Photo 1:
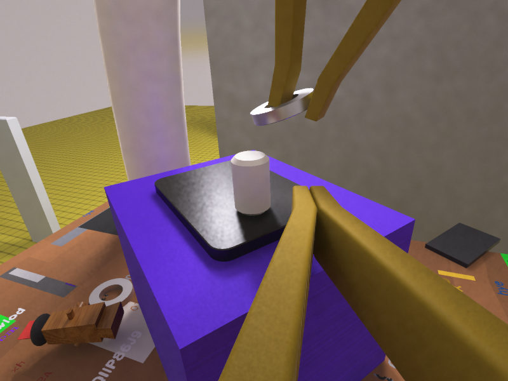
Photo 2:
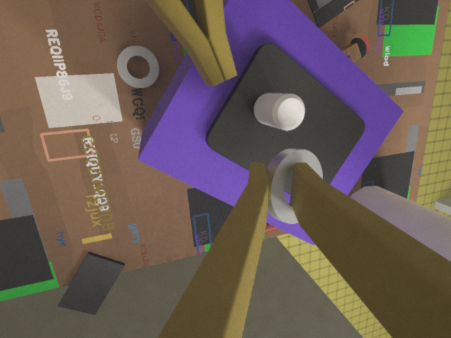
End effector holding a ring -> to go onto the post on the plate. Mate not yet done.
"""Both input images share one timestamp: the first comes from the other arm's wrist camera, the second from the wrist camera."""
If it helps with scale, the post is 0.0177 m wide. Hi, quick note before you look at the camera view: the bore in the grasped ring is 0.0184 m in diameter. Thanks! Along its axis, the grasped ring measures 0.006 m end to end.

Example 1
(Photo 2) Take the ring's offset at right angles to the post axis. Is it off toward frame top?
No

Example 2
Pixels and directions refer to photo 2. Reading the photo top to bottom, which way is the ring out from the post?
Toward the bottom

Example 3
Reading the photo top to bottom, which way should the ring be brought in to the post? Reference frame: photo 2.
Toward the top

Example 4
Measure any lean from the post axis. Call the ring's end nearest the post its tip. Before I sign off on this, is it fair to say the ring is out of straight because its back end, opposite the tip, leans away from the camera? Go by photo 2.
Yes

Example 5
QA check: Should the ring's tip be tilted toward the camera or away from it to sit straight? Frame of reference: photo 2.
The tip should be tilted 14° away from the camera.

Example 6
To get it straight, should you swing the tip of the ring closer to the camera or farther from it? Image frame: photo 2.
farther

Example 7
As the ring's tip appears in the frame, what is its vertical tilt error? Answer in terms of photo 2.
Tip tilted down

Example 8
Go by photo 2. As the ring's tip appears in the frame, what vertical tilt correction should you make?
Tip tilted up
